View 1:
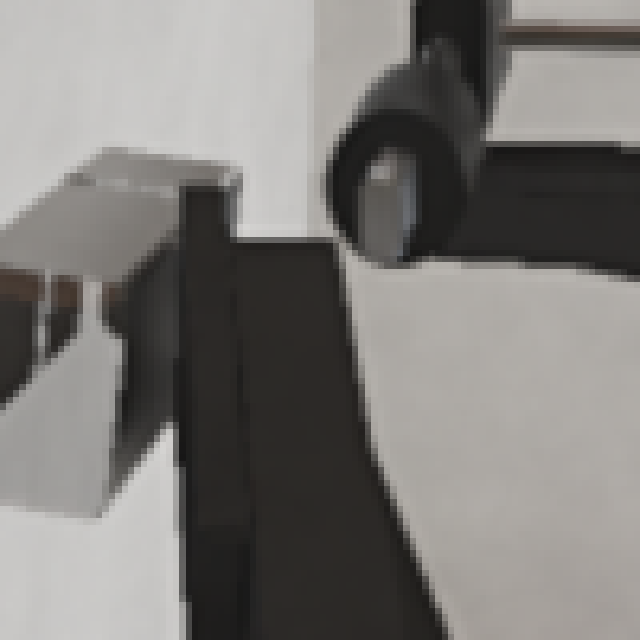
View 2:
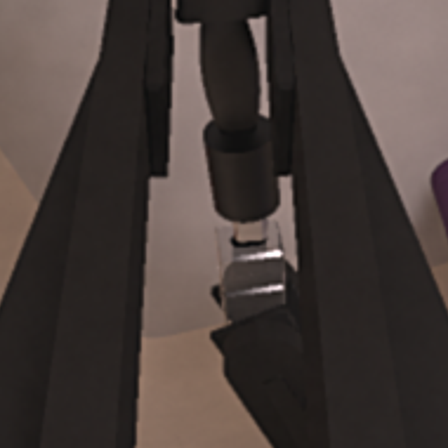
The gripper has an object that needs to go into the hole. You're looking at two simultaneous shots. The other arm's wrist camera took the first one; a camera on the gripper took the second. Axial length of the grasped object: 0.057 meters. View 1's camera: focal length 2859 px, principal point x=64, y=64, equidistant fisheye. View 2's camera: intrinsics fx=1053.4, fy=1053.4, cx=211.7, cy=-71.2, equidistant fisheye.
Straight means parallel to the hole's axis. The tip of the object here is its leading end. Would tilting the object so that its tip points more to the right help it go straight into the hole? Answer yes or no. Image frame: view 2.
no
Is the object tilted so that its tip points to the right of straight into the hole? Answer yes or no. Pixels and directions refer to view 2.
yes
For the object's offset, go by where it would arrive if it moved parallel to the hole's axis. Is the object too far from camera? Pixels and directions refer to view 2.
No
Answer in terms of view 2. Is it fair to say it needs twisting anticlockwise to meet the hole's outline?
Yes
